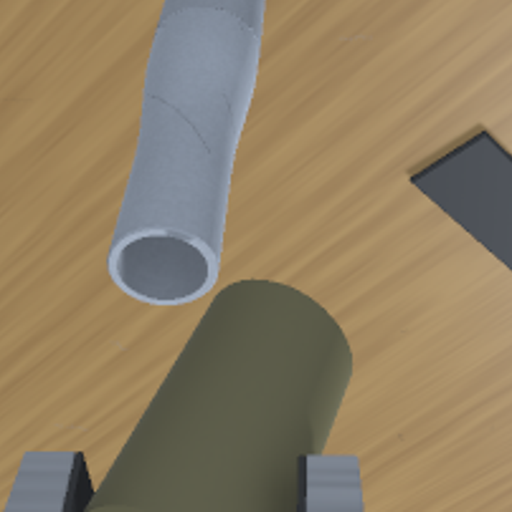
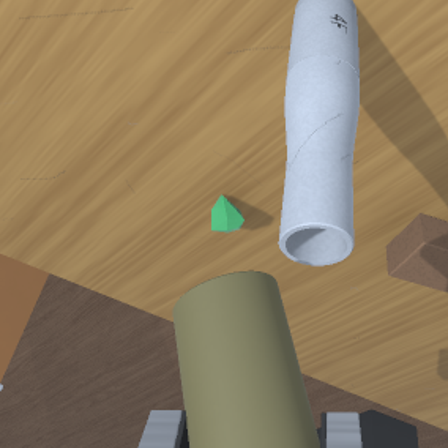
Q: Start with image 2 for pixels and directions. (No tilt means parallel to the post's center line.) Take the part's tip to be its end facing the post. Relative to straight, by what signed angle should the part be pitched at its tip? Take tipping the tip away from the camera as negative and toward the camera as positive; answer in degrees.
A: -4°
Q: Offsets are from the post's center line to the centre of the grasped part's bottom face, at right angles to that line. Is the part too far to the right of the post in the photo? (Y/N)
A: N
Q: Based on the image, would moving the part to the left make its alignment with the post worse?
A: Yes
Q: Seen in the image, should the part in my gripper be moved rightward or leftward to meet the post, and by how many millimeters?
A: Rightward, 15 mm
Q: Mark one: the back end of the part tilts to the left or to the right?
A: right
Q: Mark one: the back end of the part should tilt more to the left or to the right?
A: left
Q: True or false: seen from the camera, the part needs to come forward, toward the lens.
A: True
